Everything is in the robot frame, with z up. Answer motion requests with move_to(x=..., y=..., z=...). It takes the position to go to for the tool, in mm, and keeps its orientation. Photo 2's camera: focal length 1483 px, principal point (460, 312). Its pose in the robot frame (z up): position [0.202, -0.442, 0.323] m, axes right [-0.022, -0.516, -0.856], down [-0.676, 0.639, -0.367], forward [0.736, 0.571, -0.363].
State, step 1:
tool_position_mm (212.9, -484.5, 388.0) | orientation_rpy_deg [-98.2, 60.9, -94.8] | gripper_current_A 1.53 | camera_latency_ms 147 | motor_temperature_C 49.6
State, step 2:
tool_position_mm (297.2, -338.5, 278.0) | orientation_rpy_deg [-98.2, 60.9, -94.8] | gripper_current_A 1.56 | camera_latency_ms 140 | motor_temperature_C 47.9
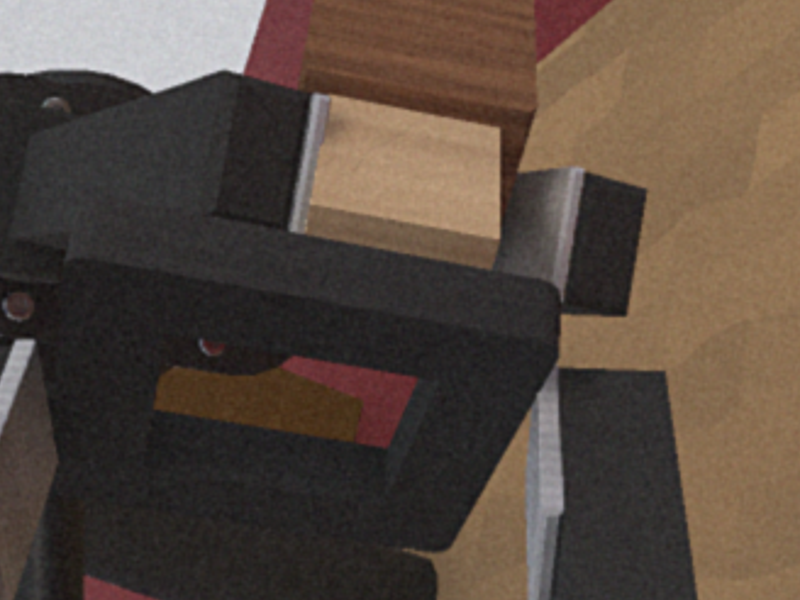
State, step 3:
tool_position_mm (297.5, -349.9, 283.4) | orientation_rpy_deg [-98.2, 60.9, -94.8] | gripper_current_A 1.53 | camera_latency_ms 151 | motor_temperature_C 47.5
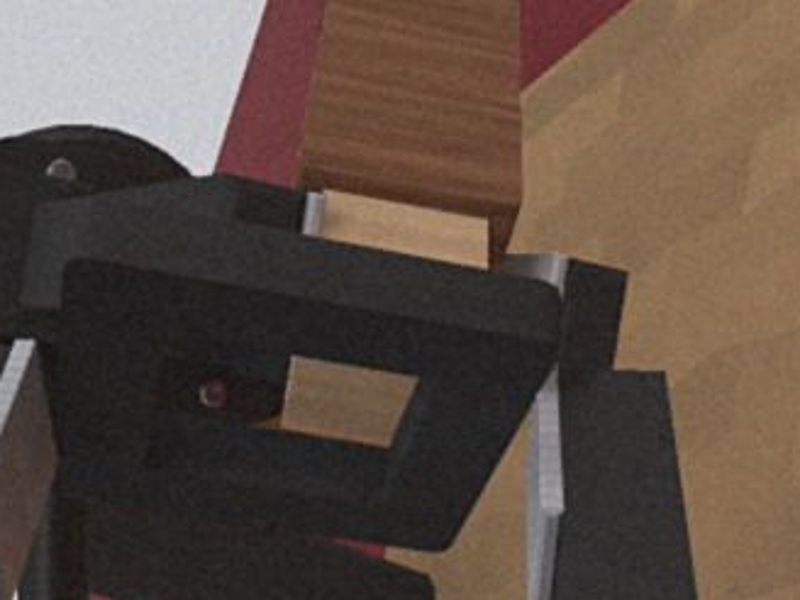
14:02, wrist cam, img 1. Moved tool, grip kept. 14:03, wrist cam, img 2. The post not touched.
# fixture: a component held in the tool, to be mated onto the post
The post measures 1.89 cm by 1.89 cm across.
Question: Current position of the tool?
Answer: (297.5, -349.9, 283.4)
